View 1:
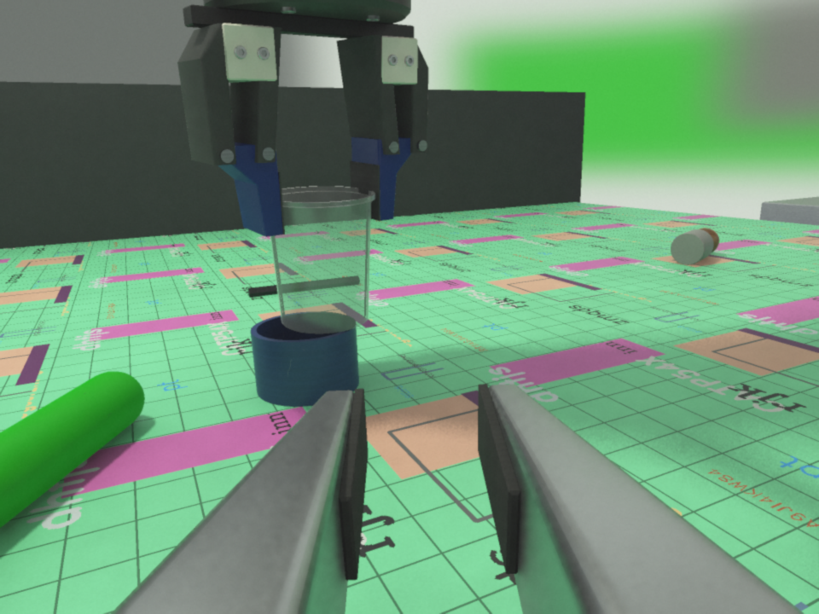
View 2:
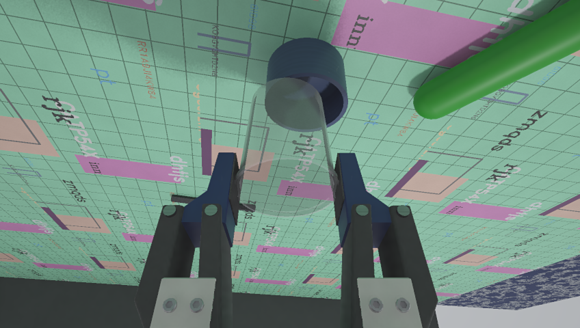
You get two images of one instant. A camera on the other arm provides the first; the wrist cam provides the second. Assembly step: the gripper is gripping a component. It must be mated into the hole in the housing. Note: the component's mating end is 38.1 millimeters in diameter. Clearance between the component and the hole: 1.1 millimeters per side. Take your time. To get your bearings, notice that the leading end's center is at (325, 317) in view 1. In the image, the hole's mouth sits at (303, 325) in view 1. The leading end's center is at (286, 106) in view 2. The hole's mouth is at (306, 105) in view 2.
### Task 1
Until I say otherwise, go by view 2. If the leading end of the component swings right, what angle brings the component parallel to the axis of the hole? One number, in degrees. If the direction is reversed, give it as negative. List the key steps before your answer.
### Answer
Leading end at (286, 106)
50 mm back along its center line: (286, 182)
If it were straight, that would be at (284, 187)
The difference has a component of 2.6 px right
At about 2.23 px/mm, that's 2.6 / 2.23 = 1.2 mm
Its rear end leans asin(1.2 / 50) = 1° that way, so its leading end points left
Answer: 1

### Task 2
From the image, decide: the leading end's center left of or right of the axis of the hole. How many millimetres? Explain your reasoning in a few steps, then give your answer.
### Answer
Leading end at (286, 106), hole at (306, 105)
Gap along the axis ≈ 1.7 mm
Pushed straight in, it lands at (286, 104)
Its miss has a component of 19.1 px left
Scale that way ≈ 1.85 px/mm
Offset = 19.1 / 1.85 = 10.3 mm
Answer: 10.3 mm left

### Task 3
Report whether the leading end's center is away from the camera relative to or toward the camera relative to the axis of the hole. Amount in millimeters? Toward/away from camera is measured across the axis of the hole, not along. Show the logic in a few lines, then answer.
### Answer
View 2: leading end at (286, 106), hole at (306, 105)
View 1: leading end at (325, 317), hole at (303, 325)
Let g be the gap along the axis, d the offset away from view 2's camera, and s the offset to the right in view 2
s ≈ -10.4 mm
In view 2 it looks 0.4 mm out along the axis: 0.72 g + 0.7 d + 0.03 s = 0.4
In view 1 it looks 2.7 mm out along the axis: 0.96 g + 0.25 d - 0.13 s = 2.7
Solving: g = 1.6 mm, d = -0.6 mm
Answer: 0.6 mm toward

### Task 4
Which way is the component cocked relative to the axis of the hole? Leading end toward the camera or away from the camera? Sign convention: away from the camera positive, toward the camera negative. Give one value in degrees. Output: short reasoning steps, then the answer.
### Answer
If it were straight, the component would be seen about 46° from end-on
It's seen about 42° from end-on
Its rear end leans 46 - 42 = 4° toward the camera, so its leading end points away from the camera
Answer: 4

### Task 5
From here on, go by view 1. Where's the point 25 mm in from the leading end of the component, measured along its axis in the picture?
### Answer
(322, 263)

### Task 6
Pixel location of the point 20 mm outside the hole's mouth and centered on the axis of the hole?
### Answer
(300, 280)

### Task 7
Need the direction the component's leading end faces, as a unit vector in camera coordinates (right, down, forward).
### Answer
[0.00, 0.94, 0.33]

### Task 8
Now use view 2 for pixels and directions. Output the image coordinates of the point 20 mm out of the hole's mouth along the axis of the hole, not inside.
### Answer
(306, 134)

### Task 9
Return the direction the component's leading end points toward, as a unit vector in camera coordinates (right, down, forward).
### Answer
[0.00, -0.78, 0.62]

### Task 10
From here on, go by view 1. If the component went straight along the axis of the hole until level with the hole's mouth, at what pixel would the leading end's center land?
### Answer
(325, 321)
